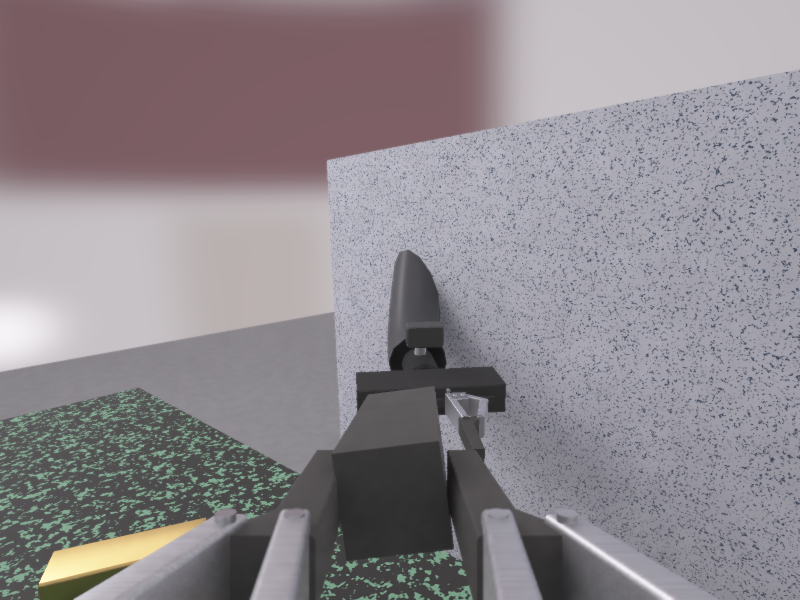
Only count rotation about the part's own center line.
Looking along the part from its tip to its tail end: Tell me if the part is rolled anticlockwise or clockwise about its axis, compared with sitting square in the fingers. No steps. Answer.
clockwise
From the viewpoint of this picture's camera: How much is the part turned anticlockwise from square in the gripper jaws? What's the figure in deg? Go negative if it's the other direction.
+8
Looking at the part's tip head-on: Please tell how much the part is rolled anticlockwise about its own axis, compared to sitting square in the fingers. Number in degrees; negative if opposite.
-8
